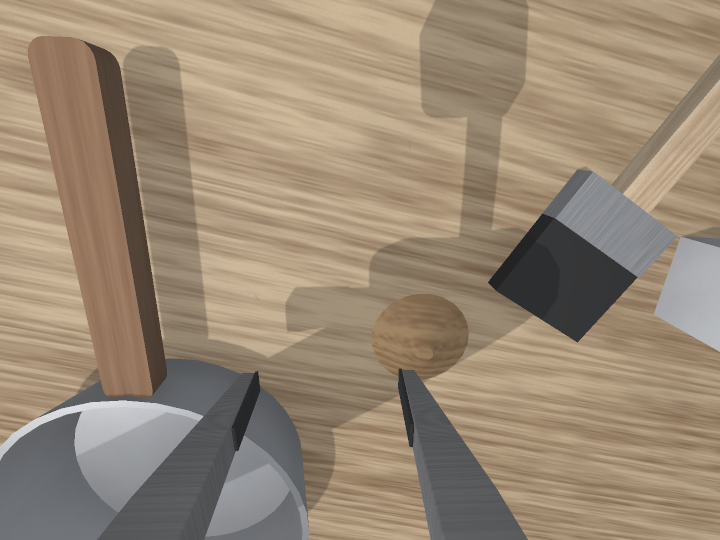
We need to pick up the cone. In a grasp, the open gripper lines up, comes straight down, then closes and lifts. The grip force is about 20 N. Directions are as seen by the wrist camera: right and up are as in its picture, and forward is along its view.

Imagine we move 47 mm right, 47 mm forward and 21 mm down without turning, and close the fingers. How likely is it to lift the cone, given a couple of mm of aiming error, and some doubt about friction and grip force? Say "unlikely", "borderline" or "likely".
unlikely
